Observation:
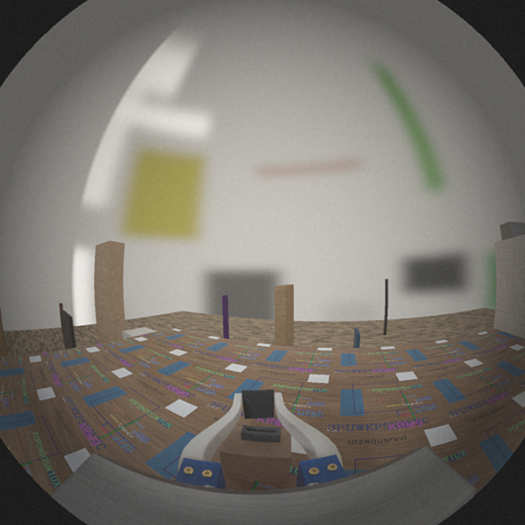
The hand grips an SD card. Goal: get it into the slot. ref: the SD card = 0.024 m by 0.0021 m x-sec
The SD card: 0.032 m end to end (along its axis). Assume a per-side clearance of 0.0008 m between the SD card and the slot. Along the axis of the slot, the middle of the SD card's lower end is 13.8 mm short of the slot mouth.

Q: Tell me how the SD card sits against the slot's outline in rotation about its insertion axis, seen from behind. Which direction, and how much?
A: Counterclockwise, 9 degrees

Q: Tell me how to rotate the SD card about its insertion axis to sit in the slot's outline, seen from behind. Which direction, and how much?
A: Clockwise, 9 degrees

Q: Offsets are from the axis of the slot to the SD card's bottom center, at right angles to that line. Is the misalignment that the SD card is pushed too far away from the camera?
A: Yes

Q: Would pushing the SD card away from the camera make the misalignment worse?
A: Yes

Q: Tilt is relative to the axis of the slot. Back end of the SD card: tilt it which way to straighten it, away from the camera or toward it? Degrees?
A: Away from the camera, 7°

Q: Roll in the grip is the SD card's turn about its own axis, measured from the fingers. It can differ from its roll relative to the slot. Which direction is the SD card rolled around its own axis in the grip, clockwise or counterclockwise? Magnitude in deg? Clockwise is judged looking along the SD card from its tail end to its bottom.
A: 0°
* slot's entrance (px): (261, 430)
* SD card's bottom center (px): (259, 417)
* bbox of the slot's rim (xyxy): [245, 427, 276, 432]
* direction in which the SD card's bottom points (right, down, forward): [0.03, 1.00, 0.04]
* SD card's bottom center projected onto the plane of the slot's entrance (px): (259, 428)
